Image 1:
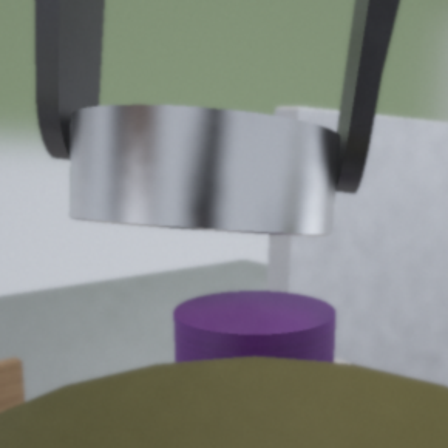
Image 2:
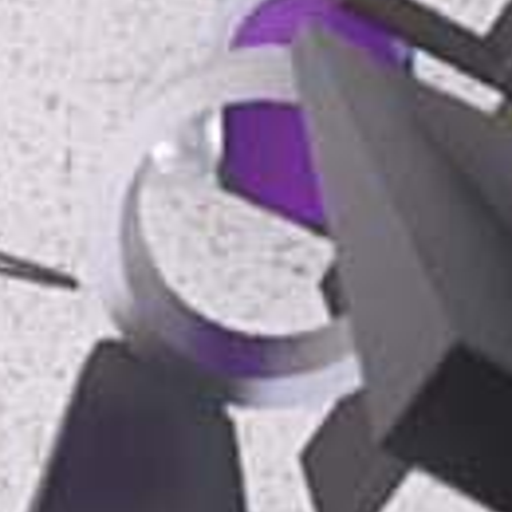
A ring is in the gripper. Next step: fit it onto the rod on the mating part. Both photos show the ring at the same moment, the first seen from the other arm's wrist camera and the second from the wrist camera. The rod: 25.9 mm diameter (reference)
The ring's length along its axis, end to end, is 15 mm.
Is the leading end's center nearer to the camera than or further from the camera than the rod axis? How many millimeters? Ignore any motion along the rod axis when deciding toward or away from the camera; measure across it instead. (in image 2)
Further, 5.5 mm

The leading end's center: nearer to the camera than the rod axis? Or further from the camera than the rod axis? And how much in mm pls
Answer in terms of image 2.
Further, 5.5 mm

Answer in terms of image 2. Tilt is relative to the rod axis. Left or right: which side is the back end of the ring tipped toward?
Left

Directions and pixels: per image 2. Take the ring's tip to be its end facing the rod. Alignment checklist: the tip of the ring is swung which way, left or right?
right

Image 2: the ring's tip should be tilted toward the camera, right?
yes

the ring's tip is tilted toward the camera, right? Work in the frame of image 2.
no

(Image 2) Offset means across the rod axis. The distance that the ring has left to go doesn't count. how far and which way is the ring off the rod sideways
6.4 mm left
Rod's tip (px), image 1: (254, 309)
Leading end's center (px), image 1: (203, 226)
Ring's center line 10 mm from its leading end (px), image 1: (206, 161)
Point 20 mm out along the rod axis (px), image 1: (254, 181)
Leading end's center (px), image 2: (271, 209)
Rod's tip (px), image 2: (317, 131)
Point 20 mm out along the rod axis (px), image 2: (323, 185)
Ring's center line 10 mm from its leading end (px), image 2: (265, 231)
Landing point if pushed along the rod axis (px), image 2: (271, 173)
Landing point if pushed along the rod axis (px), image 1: (205, 305)
